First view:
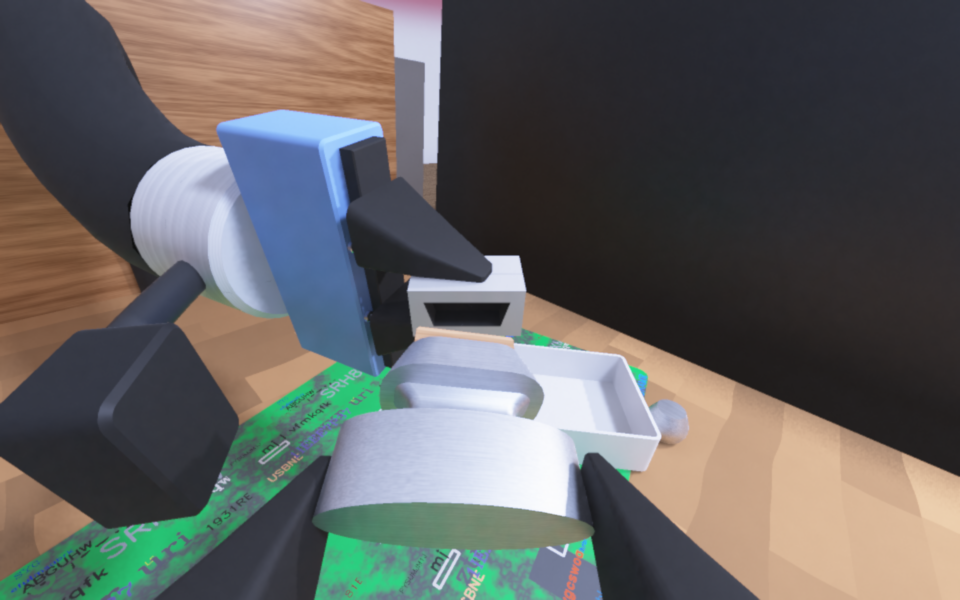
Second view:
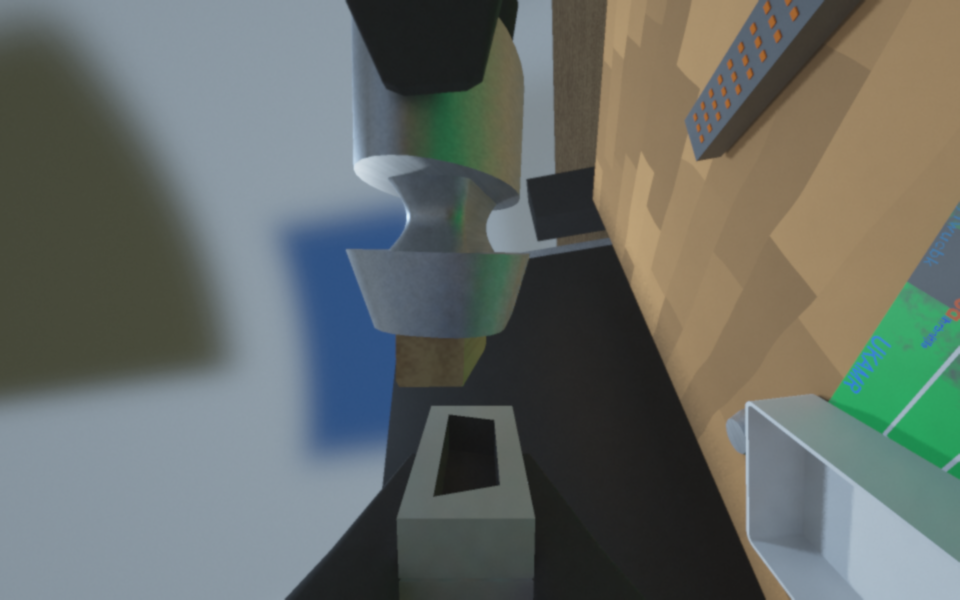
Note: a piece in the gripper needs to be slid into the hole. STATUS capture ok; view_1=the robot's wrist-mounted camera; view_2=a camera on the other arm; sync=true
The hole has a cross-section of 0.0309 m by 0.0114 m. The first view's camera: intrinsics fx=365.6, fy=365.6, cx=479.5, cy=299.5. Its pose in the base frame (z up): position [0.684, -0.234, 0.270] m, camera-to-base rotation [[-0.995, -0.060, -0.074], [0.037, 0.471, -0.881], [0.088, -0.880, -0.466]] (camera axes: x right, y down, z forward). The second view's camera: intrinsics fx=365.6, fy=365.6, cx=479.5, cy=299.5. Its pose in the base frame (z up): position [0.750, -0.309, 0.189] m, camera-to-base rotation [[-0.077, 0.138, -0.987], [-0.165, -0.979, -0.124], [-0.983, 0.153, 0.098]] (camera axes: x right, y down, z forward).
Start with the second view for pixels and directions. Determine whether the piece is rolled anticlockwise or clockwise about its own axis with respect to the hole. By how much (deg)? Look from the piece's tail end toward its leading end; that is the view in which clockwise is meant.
10° clockwise

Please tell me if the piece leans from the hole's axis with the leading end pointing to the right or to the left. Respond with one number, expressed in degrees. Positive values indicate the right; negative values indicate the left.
-2

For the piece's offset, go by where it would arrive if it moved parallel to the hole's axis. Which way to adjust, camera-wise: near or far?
Far.

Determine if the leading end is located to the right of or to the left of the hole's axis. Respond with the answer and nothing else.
Left
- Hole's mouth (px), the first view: (467, 314)
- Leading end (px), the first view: (463, 343)
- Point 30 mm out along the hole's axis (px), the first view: (466, 379)
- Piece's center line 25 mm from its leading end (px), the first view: (461, 412)
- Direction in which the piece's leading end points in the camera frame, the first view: [-0.02, -0.63, 0.78]
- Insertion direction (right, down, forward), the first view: [-0.02, -0.61, 0.79]
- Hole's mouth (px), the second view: (469, 447)
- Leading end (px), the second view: (450, 363)
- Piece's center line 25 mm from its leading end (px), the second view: (452, 235)
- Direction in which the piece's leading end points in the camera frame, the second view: [-0.03, 0.99, 0.14]
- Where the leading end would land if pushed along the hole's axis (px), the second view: (451, 450)
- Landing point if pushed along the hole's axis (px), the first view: (464, 306)

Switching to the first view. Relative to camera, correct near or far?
Far

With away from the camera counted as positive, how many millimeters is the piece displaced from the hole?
-4 mm
